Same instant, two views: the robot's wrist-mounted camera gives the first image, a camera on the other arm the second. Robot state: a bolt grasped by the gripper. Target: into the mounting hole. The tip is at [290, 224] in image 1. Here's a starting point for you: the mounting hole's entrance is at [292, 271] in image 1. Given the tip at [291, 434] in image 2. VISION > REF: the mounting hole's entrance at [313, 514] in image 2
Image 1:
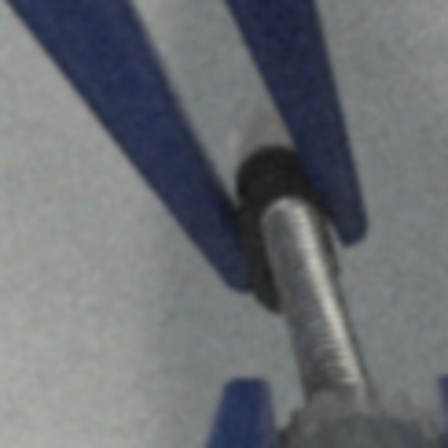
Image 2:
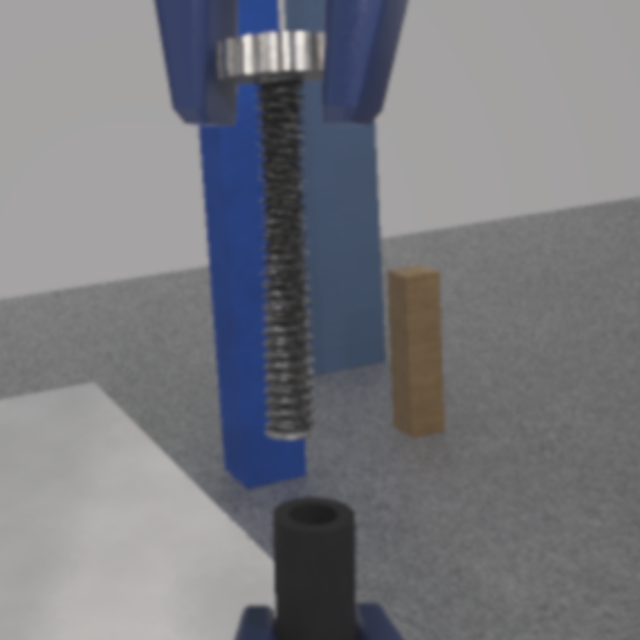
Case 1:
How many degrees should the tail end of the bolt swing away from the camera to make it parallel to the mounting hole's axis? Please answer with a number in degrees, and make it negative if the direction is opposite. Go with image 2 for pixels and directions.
-9
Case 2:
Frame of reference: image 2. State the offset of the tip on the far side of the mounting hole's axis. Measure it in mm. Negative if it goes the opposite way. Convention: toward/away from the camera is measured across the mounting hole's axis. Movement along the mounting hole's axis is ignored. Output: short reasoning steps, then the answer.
Image 2: tip at [291, 434], mounting hole at [313, 514]
Image 1: tip at [290, 224], mounting hole at [292, 271]
Let g be the gap along the axis, d the offset away from image 2's camera, and s the offset to the right in image 2
s ≈ -2.1 mm
In image 2 it looks 7.5 mm out along the axis: 0.91 g + 0.42 d = 7.5
In image 1 it looks -3.9 mm out along the axis: 0.35 g + 0.92 d + 0.16 s = -3.9
Solving: g = 12.2 mm, d = -8.5 mm
=> -8.5
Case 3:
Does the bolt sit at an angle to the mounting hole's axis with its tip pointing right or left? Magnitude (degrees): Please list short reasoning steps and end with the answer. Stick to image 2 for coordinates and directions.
Tip at [291, 434]
30 mm back along its center line: [280, 123]
If it were straight, that would be at [284, 124]
The difference has a component of 4.0 px left
At about 10.76 px/mm, that's 4.0 / 10.76 = 0.4 mm
Its tail end leans asin(0.4 / 30) = 1° that way, so its tip points right
=> 1 deg right
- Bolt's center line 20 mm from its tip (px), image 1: [325, 348]
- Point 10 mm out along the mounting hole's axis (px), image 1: [299, 312]
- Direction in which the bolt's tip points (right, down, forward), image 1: [-0.04, -0.24, 0.97]
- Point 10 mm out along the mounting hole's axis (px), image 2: [311, 424]
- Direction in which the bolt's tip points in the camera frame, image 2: [0.04, 1.00, 0.05]
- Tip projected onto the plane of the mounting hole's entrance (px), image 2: [293, 550]
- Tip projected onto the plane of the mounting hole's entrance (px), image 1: [281, 180]
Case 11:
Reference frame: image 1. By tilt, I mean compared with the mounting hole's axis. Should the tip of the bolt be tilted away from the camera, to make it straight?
Yes
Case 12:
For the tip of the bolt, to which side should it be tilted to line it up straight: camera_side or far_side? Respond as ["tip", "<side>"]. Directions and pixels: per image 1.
["tip", "far_side"]
